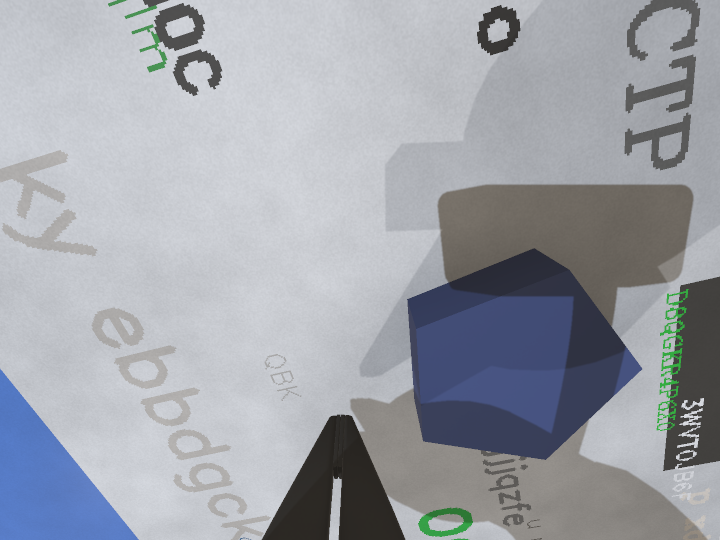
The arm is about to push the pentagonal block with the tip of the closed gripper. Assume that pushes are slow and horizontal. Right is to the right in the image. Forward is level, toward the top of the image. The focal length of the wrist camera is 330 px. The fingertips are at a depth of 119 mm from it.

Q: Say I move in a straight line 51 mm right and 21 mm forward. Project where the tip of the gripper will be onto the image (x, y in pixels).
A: (490, 372)

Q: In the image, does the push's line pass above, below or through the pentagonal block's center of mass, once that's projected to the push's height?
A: Through it

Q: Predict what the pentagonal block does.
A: It slides along with almost no turn.
